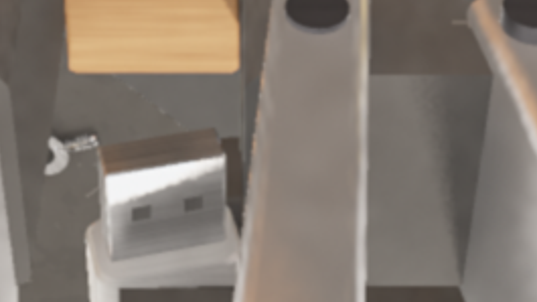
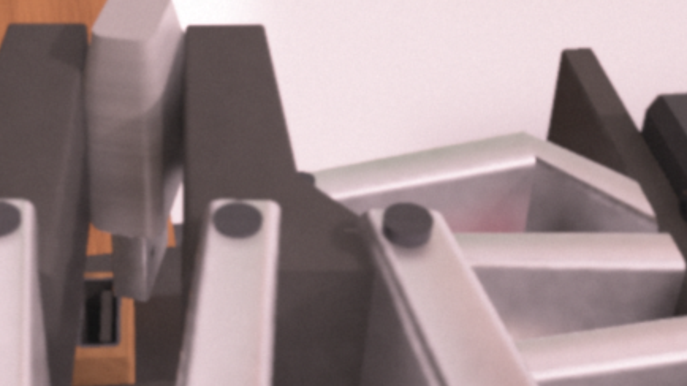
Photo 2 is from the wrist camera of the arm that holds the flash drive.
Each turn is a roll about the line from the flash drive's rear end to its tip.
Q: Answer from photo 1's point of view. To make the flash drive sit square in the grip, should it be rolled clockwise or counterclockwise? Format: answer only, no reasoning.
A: Clockwise
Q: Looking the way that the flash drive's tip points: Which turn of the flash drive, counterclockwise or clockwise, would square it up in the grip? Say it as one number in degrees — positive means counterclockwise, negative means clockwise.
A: 12
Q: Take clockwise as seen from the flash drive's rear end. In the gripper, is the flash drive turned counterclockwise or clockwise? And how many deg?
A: Clockwise, 12°
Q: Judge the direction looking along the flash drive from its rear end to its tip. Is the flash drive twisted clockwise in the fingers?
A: Yes
